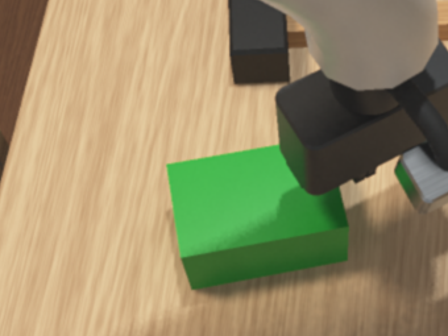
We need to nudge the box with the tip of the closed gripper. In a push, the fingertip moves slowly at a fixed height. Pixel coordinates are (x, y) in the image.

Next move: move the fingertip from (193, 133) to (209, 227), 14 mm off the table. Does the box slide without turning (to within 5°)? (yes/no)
no
